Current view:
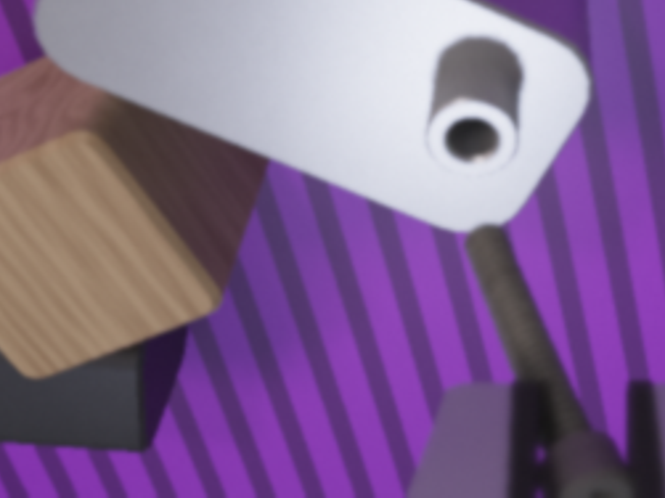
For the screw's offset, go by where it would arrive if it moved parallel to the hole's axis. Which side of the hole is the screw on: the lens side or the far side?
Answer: the lens side

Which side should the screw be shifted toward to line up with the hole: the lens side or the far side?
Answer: the far side

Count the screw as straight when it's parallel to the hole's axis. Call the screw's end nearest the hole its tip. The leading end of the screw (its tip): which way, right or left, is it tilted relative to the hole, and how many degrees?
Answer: Left, 18°

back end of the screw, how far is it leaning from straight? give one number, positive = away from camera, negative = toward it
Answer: -3°

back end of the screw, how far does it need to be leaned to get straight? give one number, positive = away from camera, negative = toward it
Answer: +3°

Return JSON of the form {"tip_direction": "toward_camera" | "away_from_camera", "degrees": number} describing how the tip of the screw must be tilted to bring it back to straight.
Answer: {"tip_direction": "toward_camera", "degrees": 3}

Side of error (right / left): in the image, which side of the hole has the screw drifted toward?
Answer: Right

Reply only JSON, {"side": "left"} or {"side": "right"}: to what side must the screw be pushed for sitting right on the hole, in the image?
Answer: {"side": "left"}
